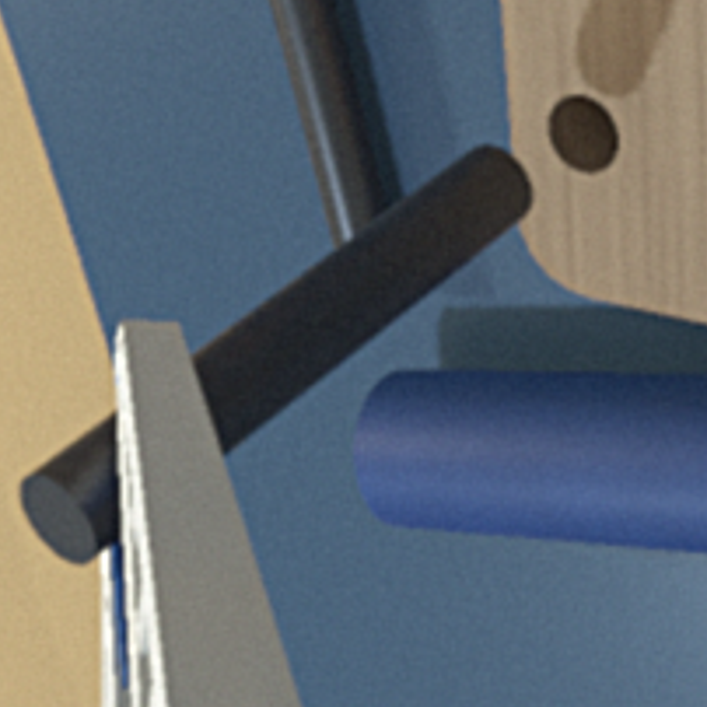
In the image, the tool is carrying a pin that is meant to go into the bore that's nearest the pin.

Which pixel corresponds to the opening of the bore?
[583, 134]
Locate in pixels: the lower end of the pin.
[497, 183]
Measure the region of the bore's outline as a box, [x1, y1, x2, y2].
[547, 94, 619, 174]
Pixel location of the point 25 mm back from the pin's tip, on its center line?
[361, 288]
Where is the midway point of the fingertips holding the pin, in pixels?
[138, 414]
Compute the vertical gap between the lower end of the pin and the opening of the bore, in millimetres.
19.3
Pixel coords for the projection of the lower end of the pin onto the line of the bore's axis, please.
[497, 184]
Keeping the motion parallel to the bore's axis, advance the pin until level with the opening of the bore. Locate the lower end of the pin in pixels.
[582, 133]
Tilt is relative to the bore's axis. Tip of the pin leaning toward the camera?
Yes
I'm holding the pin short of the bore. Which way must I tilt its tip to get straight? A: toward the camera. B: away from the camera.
B
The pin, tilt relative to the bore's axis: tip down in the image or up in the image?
up
